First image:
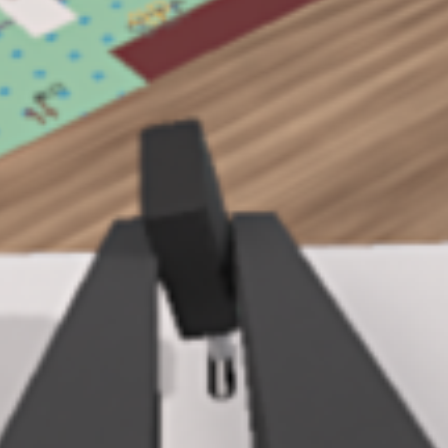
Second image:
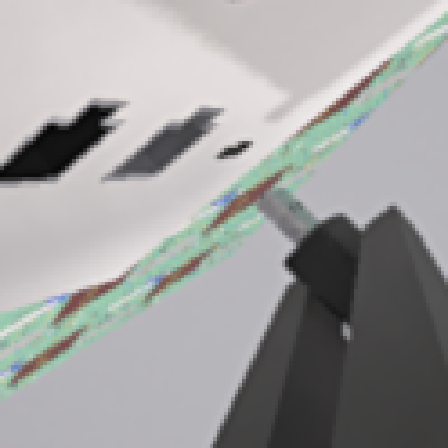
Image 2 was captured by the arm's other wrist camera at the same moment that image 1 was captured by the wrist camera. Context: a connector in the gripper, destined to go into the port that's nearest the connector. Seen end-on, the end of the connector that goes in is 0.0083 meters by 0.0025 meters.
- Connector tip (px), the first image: [220, 332]
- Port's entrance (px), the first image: [221, 368]
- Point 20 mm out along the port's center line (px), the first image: [219, 247]
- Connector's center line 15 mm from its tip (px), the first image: [192, 237]
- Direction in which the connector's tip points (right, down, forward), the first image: [0.23, 0.71, 0.67]
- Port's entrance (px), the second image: [234, 149]
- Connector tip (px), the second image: [268, 195]
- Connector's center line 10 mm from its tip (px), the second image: [331, 254]
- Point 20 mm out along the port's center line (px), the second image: [337, 287]
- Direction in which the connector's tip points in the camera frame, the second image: [-0.73, -0.68, 0.11]
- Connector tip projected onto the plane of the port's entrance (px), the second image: [234, 149]
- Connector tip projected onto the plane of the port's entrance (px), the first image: [221, 369]

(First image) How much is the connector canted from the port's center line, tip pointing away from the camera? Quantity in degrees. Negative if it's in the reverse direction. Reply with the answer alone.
-1

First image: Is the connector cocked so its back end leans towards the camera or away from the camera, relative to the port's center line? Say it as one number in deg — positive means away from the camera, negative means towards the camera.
1

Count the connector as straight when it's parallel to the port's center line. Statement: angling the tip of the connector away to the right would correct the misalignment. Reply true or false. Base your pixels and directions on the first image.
false

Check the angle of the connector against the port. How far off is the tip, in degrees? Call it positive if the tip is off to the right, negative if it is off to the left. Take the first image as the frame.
+10°
